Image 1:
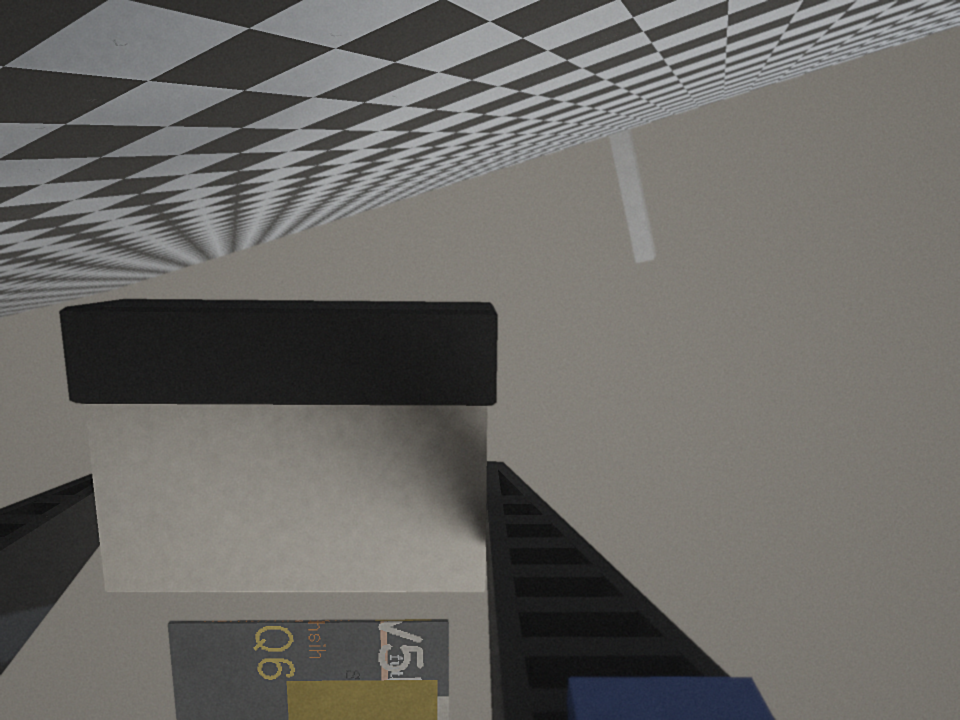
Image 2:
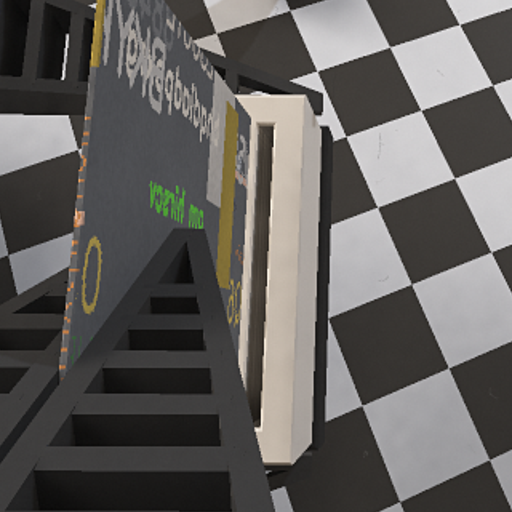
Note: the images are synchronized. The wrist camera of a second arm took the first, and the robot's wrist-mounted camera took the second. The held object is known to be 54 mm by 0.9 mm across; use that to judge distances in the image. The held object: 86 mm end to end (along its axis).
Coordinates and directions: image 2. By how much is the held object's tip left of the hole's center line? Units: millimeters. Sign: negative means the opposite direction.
+1.8
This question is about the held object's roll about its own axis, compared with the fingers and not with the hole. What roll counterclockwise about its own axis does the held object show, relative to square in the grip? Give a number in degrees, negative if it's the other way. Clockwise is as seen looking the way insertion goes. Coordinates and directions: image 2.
0
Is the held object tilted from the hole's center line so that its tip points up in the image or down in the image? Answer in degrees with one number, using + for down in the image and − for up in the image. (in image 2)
0
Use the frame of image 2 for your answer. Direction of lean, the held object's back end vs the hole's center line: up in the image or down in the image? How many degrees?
0°
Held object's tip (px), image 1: (309, 620)
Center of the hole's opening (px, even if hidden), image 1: (307, 570)
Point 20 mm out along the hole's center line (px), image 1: (311, 663)
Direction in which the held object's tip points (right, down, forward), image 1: [0.01, -0.98, -0.17]
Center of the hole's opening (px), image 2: (258, 270)
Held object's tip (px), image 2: (241, 264)
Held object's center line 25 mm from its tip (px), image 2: (212, 253)
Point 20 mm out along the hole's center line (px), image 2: (241, 262)
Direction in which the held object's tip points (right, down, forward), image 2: [0.00, 0.27, 0.96]
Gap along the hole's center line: 9.4 mm
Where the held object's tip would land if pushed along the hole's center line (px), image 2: (249, 268)
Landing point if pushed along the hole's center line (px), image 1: (307, 575)
